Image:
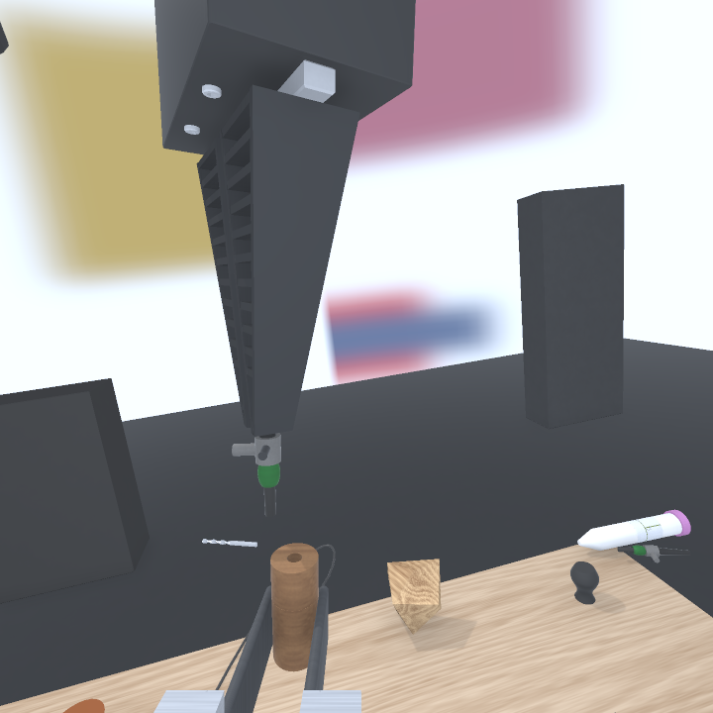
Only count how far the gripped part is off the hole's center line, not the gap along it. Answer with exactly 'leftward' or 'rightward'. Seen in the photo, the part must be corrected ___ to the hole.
rightward
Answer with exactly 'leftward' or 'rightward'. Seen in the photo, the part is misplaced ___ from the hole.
leftward
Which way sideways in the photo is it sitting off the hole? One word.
left
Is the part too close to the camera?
No.
